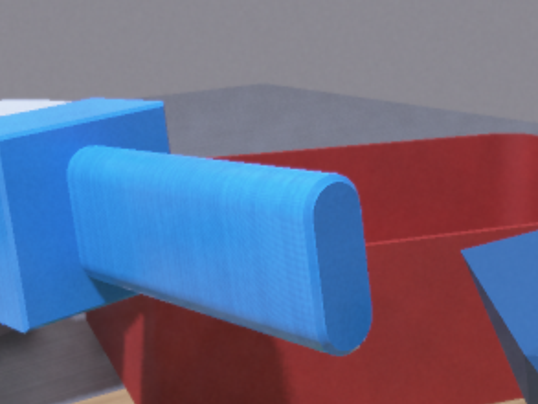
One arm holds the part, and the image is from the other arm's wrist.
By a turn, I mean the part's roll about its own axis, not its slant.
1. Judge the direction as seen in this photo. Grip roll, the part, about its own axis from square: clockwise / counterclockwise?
counterclockwise

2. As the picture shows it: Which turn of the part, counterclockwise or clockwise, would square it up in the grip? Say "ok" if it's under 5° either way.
clockwise

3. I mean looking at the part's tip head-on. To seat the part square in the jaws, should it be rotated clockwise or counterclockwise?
clockwise
